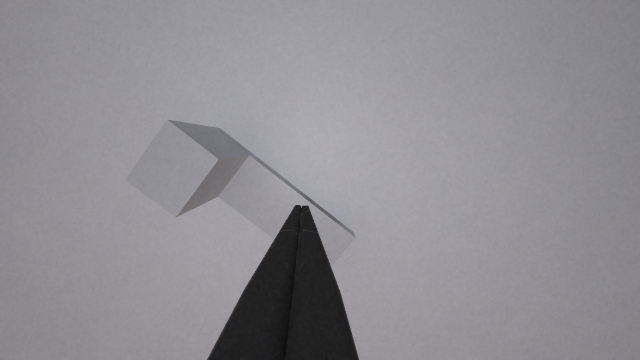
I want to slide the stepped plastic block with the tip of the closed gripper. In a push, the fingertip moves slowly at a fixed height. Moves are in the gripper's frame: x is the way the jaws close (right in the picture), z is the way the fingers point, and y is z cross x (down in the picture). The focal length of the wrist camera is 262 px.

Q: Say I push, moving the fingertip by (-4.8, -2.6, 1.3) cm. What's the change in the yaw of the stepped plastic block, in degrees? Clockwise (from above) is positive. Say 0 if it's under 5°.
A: -12

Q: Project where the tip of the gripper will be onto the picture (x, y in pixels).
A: (208, 157)

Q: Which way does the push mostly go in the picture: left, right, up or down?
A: left

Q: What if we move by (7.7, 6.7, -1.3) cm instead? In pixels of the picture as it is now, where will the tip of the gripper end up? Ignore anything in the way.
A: (427, 313)
